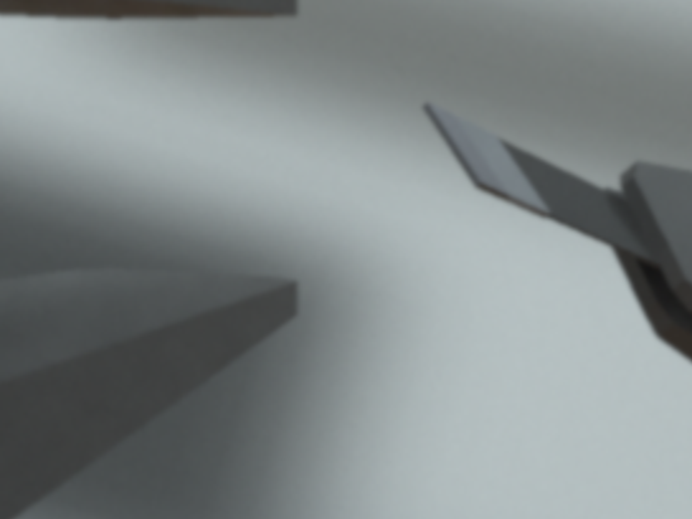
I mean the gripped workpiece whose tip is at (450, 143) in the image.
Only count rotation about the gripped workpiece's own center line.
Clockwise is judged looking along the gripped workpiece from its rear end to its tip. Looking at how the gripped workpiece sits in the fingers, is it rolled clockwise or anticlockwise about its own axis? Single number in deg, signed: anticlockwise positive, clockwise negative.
-9

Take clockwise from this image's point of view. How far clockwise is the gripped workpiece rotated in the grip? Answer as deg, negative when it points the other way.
-9

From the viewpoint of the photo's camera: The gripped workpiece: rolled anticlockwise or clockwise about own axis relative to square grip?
anticlockwise
